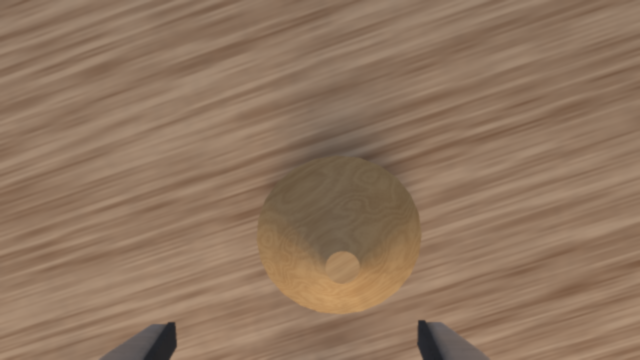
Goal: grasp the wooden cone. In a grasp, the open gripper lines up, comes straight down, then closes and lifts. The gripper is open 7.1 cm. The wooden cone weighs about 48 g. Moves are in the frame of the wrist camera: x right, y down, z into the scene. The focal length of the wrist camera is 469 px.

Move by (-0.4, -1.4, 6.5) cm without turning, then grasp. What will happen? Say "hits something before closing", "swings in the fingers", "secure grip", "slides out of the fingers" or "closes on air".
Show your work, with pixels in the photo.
Open fingertips: (212, 253) and (376, 251)
Their height above the table: 2.5 cm
Way in: a finger hits the wooden cone at (378, 257).
Answer: hits something before closing

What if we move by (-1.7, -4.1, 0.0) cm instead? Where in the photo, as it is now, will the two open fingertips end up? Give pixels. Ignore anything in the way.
(118, 195) and (358, 193)

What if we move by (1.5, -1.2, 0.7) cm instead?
(231, 287) and (460, 285)

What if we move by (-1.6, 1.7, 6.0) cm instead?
(182, 328) and (350, 326)

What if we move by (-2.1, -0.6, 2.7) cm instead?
(141, 290) and (343, 289)

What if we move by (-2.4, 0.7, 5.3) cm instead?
(156, 308) and (330, 307)

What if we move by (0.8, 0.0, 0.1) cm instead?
(205, 333) and (445, 331)

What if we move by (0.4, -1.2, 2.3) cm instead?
(210, 277) and (416, 275)
